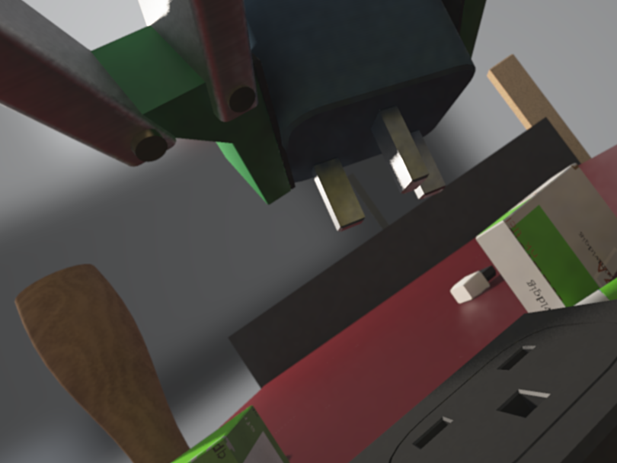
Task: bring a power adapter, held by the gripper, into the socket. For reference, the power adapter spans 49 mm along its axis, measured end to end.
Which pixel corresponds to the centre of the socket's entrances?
[499, 398]
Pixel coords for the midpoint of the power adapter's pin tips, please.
[405, 197]
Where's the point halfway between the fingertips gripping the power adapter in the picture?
[354, 113]
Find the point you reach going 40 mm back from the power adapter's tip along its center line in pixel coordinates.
[331, 41]
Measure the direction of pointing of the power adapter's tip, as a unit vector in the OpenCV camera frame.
[0.41, 0.90, -0.13]
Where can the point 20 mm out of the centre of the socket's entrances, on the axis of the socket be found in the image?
[431, 300]
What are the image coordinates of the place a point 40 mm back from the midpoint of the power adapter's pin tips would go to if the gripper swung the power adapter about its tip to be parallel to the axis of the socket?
[303, 52]
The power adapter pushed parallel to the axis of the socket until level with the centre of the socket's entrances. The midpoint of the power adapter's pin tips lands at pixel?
[512, 349]
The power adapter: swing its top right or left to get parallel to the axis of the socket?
Left
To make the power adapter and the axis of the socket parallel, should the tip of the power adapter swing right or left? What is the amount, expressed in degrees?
Right, 10.0°
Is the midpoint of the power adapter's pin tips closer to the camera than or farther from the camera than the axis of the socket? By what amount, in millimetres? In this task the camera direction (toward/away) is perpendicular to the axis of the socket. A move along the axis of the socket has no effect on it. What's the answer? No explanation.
Farther, 19.0 mm
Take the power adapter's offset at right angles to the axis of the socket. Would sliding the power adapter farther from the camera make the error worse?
Yes
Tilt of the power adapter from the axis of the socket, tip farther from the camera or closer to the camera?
Closer
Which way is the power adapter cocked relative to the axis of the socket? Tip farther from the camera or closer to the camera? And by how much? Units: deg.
Closer, 3.2°
